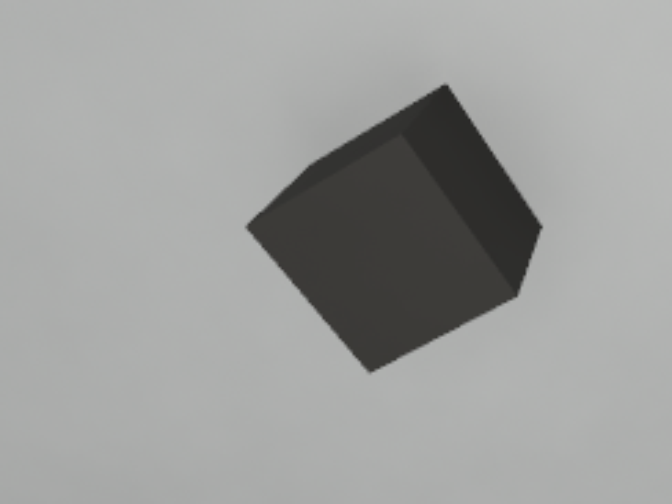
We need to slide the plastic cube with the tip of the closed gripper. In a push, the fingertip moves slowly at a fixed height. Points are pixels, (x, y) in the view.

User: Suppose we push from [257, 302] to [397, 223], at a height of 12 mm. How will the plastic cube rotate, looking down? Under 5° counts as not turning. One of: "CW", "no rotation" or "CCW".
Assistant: no rotation
